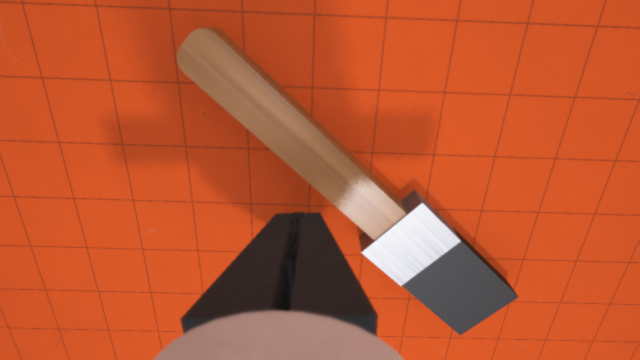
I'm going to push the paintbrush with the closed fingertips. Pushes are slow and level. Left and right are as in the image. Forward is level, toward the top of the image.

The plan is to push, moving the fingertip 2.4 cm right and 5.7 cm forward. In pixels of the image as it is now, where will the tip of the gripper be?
(360, 96)

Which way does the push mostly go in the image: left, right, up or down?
up

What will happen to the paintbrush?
It slides, and turns clockwise by about 30° (seen from above).

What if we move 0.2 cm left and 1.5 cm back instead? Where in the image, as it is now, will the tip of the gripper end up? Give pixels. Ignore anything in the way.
(294, 257)

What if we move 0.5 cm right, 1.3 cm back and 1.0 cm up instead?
(310, 269)

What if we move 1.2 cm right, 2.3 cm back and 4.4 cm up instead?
(328, 352)
